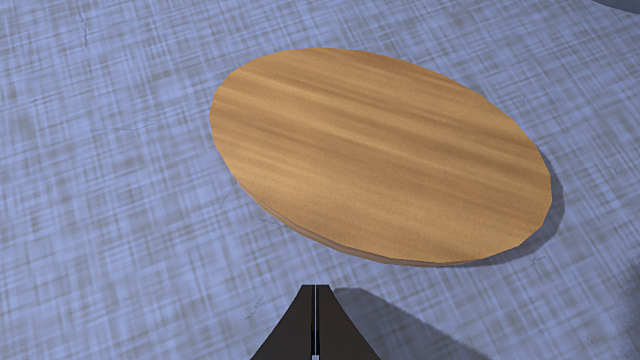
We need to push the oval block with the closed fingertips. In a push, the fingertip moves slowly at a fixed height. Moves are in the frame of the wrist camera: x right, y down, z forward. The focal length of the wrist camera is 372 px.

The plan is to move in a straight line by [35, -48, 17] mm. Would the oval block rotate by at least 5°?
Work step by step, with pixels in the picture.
The push goes from [315, 296] to [412, 151].
In the picture, it goes mostly up.
The center of mass is at [372, 153].
The push's line passes right of the center of mass.
Pushing up, right of the center of mass, turns it counterclockwise.
Answer: Yes.

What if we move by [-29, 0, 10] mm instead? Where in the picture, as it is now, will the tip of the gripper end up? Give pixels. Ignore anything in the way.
[232, 287]

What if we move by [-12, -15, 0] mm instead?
[277, 248]

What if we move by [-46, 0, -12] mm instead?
[157, 309]
